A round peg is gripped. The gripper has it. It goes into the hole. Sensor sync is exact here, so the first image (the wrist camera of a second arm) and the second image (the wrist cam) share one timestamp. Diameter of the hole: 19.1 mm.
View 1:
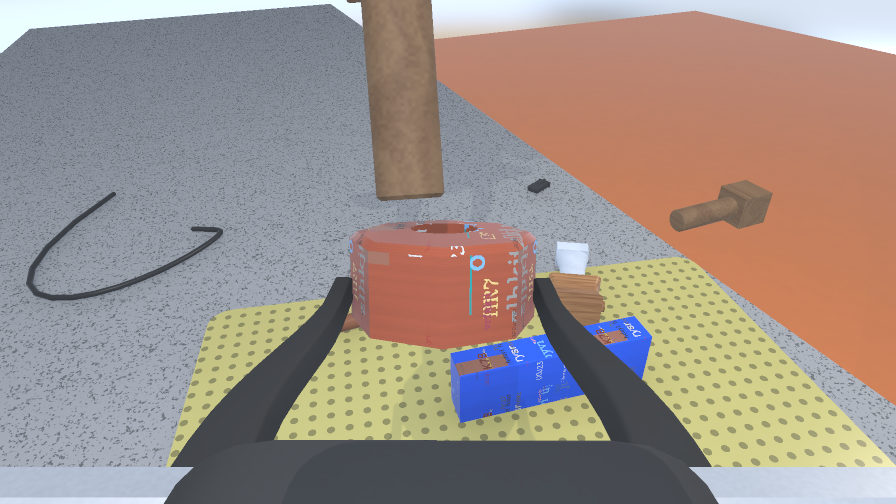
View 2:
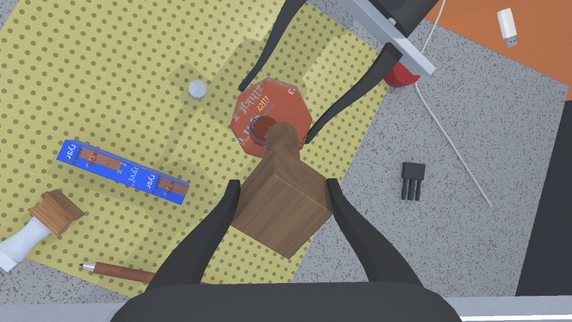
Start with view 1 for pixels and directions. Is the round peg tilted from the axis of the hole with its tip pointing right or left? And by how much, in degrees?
4° right
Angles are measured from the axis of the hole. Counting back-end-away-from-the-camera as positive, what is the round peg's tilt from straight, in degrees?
6 degrees
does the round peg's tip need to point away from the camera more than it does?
yes
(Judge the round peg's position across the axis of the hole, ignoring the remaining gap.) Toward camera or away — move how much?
6.3 mm away from the camera.
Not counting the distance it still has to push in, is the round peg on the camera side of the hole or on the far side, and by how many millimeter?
On the camera side, 6.3 mm.
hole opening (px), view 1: (443, 228)
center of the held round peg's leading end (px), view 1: (410, 199)
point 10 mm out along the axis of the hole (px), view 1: (443, 192)
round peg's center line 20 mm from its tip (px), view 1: (405, 122)
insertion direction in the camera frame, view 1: [-0.01, 0.98, 0.19]
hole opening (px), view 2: (264, 131)
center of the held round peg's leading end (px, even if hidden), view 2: (282, 136)
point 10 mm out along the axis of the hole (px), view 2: (263, 135)
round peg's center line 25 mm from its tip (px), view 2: (282, 153)
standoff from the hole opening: 8.7 mm
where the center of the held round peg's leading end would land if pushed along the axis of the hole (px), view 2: (282, 132)
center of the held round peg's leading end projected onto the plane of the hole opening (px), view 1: (411, 231)
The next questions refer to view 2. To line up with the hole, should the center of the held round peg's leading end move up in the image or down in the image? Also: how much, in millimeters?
0.6 mm up
